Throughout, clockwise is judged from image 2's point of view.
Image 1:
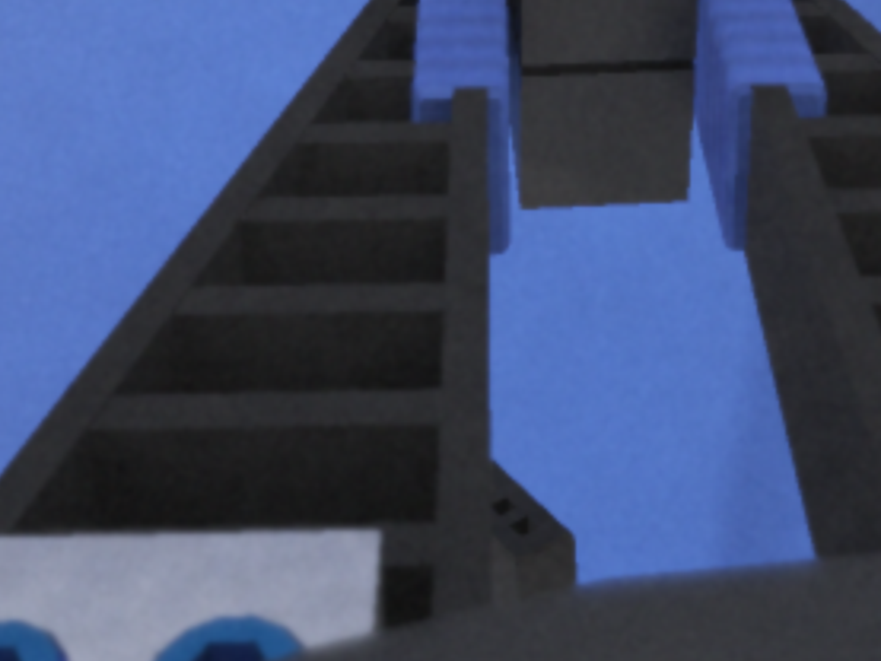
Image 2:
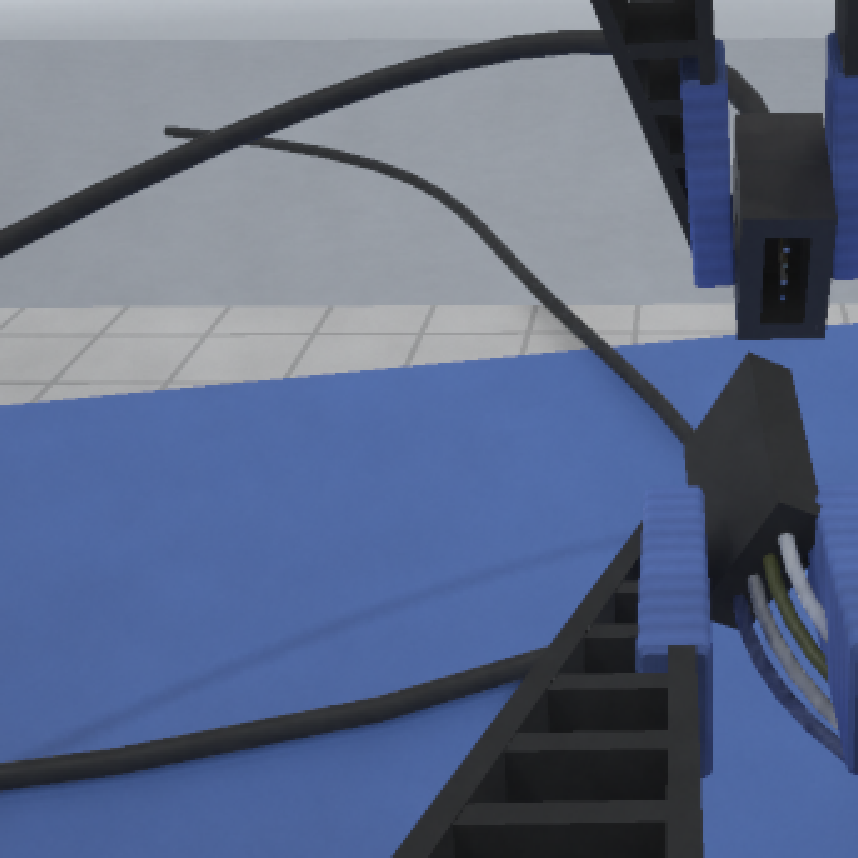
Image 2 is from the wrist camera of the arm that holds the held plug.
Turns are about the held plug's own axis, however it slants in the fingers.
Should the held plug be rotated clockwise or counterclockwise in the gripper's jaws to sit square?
counterclockwise

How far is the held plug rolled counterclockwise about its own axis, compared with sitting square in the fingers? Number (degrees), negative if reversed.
-29
